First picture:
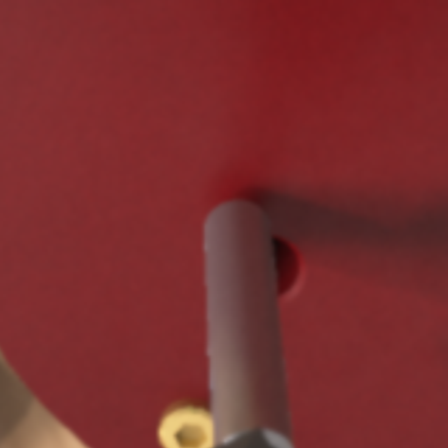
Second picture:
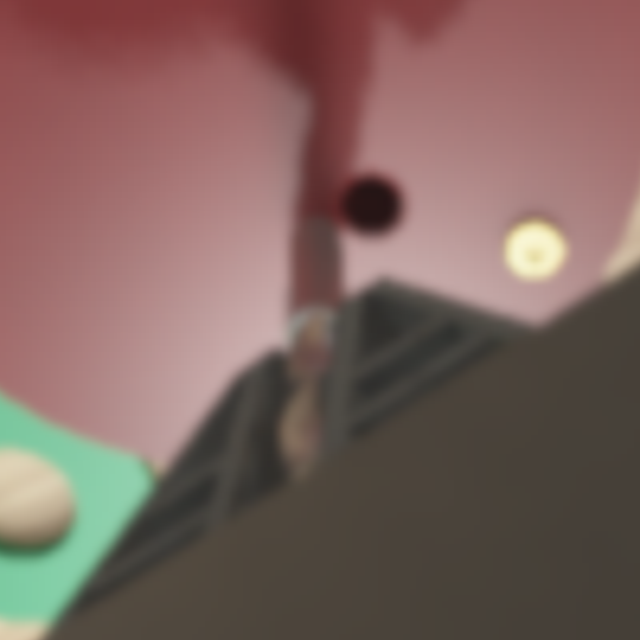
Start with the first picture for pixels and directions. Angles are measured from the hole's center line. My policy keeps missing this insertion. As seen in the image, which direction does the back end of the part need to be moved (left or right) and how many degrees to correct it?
Left, 3 degrees
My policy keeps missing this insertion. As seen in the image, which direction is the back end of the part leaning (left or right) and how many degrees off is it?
Right, 3 degrees
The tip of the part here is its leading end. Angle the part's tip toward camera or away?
away
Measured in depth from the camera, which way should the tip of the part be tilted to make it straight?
Away from the camera
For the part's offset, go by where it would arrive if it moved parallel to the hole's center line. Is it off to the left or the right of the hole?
left
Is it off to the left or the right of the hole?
left
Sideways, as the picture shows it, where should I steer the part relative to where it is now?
Further right
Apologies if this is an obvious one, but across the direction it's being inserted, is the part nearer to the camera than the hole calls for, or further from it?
nearer
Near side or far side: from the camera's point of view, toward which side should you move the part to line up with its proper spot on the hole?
Far side
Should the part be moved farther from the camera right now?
Yes
